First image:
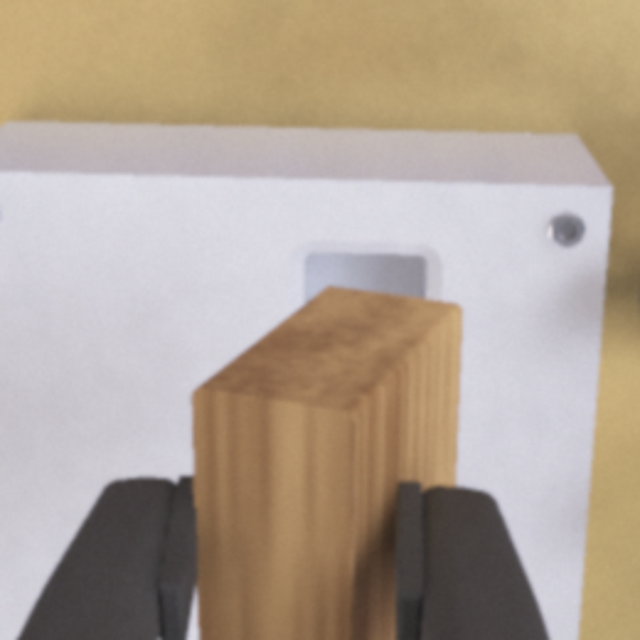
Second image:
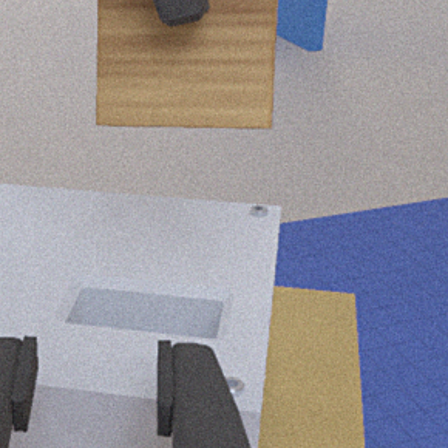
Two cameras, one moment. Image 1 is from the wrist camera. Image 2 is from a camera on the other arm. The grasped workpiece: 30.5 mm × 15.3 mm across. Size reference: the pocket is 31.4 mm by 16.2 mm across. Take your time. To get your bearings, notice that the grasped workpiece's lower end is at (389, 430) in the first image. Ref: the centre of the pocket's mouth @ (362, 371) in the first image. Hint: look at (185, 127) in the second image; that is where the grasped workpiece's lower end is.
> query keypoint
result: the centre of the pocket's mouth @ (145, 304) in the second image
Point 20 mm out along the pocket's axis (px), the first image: (360, 425)
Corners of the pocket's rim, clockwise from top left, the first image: (303, 255), (428, 258), (419, 482), (300, 478)
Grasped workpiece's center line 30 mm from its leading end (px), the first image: (273, 557)
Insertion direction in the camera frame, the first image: [0.03, -0.31, 0.95]
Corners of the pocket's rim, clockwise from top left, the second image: (82, 278), (224, 293), (216, 333), (63, 317)
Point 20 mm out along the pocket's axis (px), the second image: (146, 218)
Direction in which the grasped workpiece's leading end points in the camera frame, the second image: [-0.02, 0.99, 0.14]
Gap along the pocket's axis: 40.6 mm
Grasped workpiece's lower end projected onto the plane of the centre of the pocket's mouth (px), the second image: (179, 316)
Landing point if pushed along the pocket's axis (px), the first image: (388, 317)

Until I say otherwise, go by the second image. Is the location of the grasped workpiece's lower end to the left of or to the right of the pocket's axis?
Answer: Right

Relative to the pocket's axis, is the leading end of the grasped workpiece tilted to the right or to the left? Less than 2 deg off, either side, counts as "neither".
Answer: neither

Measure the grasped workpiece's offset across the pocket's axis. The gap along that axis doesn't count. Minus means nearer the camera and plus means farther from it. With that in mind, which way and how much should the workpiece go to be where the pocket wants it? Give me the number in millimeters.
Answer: +4.3 mm

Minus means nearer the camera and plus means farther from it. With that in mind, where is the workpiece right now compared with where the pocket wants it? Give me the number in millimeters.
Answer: -4.3 mm

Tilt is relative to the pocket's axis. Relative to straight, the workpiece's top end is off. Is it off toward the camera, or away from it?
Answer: away
